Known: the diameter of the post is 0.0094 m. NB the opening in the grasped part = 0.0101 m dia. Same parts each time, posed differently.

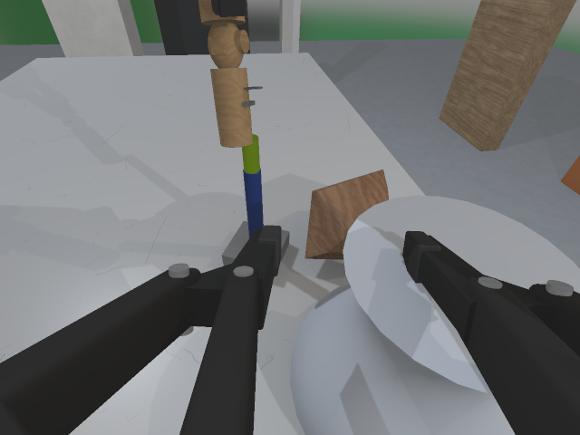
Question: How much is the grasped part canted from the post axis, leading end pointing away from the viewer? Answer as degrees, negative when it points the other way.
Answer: -16
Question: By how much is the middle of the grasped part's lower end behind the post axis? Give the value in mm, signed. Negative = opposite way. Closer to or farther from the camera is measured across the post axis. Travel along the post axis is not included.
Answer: -11
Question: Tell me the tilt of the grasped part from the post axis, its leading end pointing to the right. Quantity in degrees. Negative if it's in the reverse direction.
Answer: 1

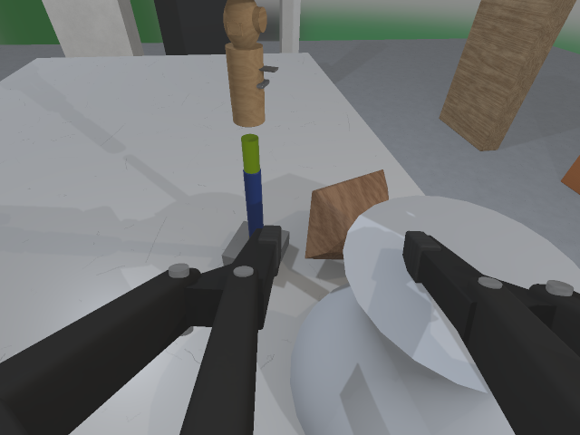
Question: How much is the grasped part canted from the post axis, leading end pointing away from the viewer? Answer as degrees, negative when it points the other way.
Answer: 0
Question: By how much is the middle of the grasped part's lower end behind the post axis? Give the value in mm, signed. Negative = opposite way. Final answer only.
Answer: -1
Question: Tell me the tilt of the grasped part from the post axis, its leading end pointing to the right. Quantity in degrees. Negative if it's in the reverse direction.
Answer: 0

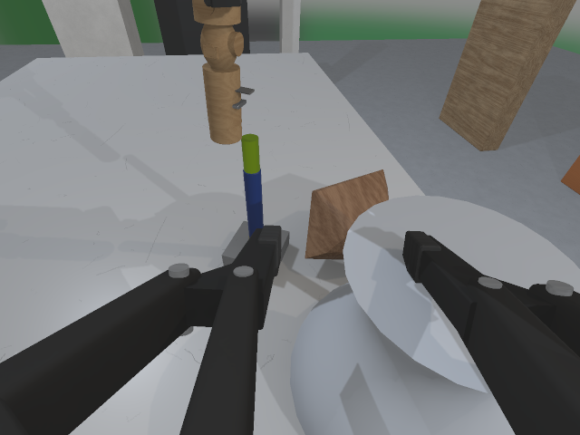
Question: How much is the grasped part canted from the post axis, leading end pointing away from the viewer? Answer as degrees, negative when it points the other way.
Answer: 1
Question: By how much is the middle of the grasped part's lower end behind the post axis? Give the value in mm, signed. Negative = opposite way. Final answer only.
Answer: -2
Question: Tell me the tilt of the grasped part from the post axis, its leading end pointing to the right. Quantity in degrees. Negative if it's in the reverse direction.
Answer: -3

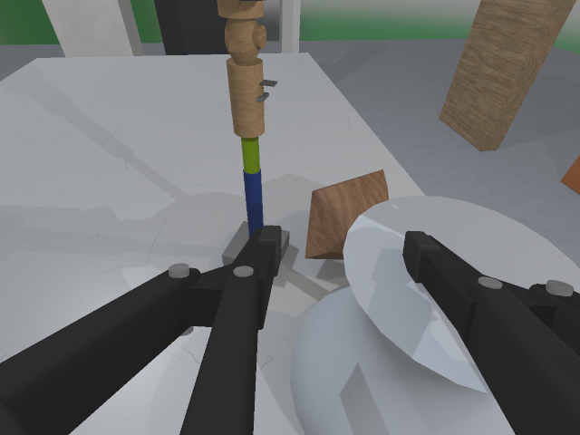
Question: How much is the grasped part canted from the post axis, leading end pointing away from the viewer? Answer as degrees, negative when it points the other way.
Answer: 0
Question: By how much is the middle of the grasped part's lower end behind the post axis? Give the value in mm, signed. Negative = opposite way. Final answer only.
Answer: 0
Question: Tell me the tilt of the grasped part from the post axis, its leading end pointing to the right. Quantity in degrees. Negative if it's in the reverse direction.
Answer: 0

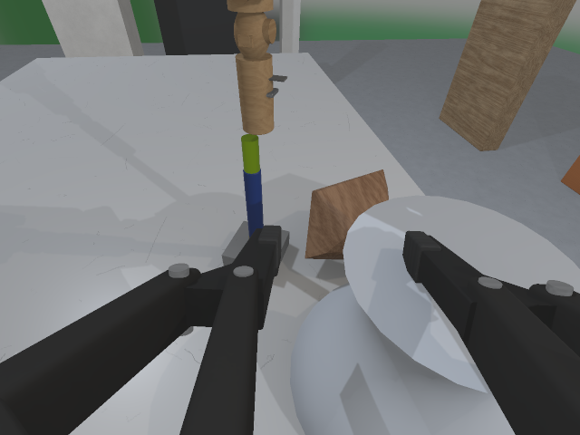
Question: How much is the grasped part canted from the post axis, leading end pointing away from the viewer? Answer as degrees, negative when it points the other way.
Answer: 0
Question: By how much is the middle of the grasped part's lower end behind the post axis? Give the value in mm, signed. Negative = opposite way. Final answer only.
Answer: -2
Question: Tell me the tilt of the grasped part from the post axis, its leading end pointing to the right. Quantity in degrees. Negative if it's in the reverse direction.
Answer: 1

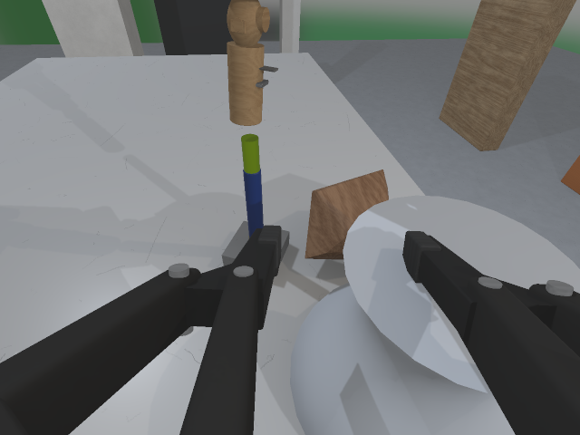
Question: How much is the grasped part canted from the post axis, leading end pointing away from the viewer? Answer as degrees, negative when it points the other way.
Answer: -3
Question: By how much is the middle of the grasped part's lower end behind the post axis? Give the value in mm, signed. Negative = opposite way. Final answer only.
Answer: -1
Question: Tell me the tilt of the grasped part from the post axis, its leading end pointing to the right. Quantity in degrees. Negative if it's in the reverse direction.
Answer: -4

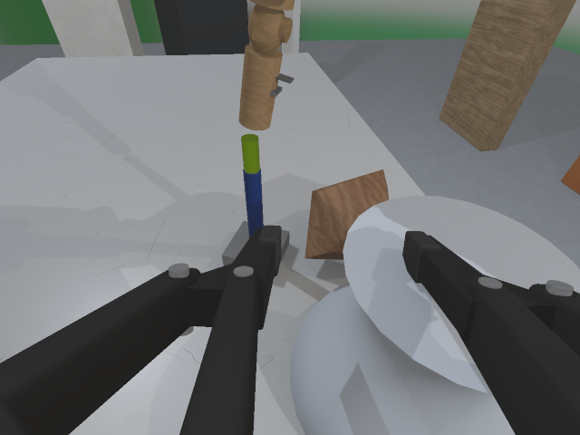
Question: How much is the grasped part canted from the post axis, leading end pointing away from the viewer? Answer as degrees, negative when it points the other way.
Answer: 4
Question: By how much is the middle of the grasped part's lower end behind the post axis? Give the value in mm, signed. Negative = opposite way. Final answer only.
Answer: -2
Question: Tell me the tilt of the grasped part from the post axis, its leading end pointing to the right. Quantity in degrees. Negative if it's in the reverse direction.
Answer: -10

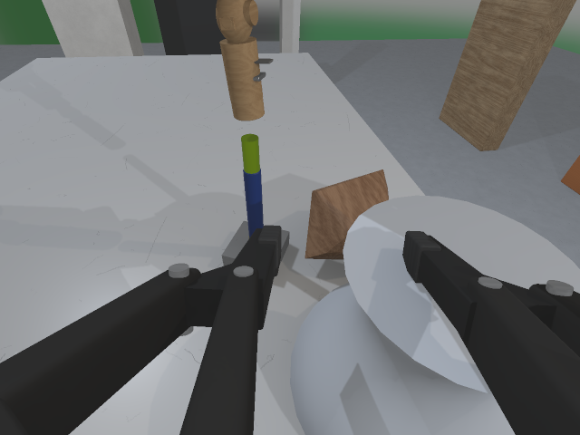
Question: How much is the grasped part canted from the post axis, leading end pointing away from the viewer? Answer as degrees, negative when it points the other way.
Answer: -1
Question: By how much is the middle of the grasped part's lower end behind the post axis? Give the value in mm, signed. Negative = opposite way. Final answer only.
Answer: 3
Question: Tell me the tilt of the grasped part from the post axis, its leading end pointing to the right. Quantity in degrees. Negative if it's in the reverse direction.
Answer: 5
